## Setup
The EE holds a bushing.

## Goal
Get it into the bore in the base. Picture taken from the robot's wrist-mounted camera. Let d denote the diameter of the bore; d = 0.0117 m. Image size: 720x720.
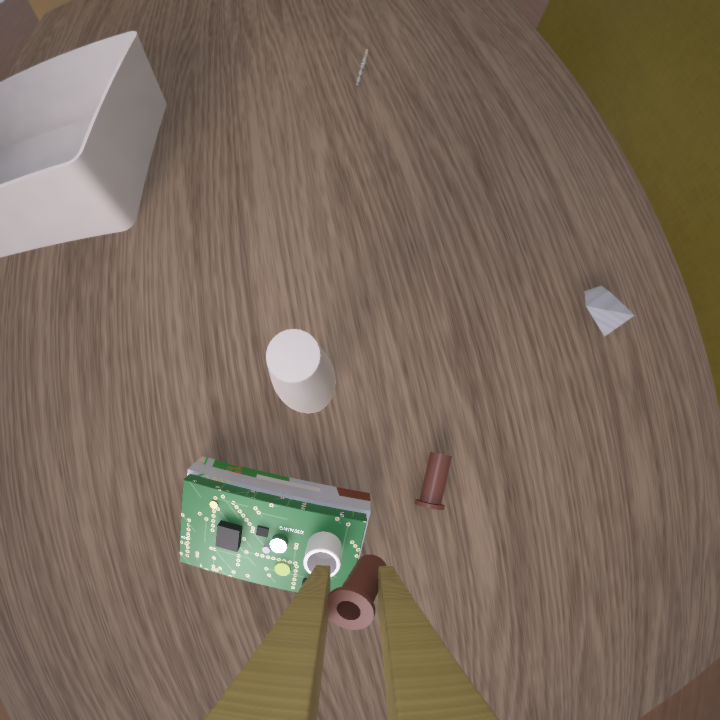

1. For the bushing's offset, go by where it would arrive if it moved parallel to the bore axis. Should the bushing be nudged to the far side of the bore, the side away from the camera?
Yes
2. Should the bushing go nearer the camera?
No
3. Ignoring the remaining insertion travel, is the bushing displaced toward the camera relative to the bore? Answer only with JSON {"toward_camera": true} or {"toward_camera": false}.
{"toward_camera": true}
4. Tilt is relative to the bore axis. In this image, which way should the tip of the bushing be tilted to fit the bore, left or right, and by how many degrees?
Left, 17 degrees
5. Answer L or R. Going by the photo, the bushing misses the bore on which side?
R
